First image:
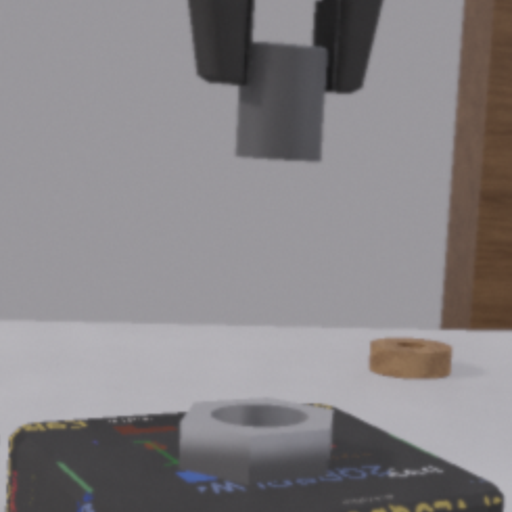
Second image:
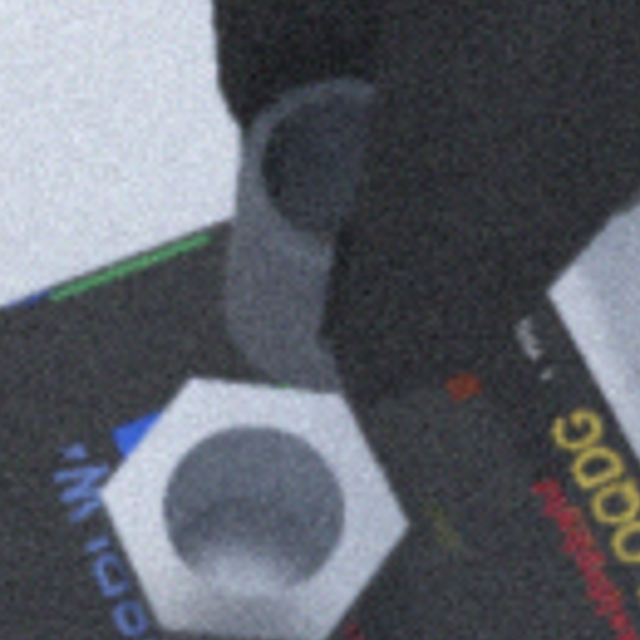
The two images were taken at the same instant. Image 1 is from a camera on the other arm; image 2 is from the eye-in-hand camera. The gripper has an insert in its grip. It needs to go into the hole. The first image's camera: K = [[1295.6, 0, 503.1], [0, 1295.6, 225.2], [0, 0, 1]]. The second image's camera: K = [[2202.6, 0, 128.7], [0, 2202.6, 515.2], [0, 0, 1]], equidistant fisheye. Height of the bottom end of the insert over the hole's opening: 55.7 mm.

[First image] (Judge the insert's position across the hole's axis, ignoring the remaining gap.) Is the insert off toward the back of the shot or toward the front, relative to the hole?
Toward the back
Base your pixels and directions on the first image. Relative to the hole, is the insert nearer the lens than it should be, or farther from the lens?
Farther
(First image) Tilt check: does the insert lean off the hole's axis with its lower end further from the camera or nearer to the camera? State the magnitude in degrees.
Nearer, 0.6 deg
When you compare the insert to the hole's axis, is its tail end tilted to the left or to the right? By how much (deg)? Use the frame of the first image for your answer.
Left, 0.5 deg
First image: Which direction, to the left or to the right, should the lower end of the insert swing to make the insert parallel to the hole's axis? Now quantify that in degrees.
Left, 0.5 deg
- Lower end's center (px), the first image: [278, 158]
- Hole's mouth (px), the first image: [260, 415]
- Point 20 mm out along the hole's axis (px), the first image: [265, 324]
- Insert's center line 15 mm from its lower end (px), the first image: [282, 89]
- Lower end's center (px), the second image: [323, 302]
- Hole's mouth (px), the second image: [254, 509]
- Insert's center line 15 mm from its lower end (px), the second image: [339, 224]
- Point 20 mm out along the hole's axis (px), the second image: [264, 443]
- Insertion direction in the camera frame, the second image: [0.00, 0.35, 0.94]
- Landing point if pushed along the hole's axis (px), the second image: [284, 514]
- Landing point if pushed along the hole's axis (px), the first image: [262, 411]
